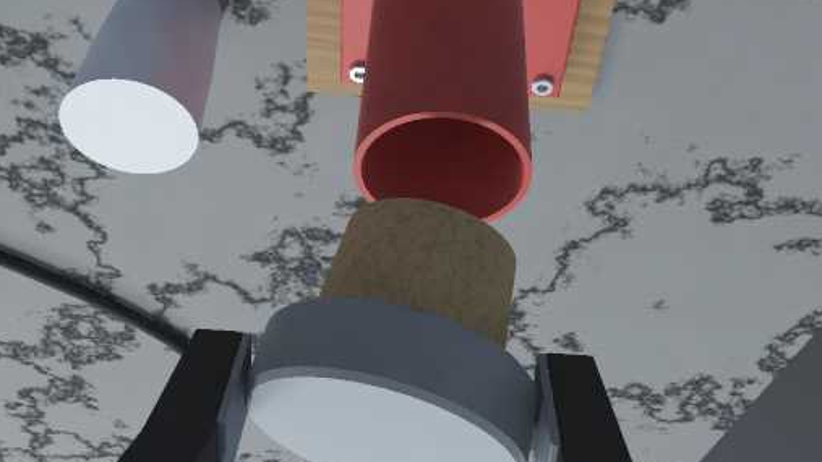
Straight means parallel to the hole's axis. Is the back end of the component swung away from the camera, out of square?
Yes

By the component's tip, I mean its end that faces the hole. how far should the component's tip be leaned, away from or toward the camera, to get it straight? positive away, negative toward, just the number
+6°

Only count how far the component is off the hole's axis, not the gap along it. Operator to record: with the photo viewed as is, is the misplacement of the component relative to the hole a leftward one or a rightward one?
Leftward

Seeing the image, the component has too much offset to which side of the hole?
The left

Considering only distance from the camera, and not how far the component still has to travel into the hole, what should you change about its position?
Move it farther from the camera

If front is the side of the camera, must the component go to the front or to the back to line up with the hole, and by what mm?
To the back, 10.2 mm.

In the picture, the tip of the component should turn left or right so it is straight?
left

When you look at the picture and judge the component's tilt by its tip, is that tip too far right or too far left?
The tip is too far right.

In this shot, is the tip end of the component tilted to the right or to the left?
It's tilted to the right.
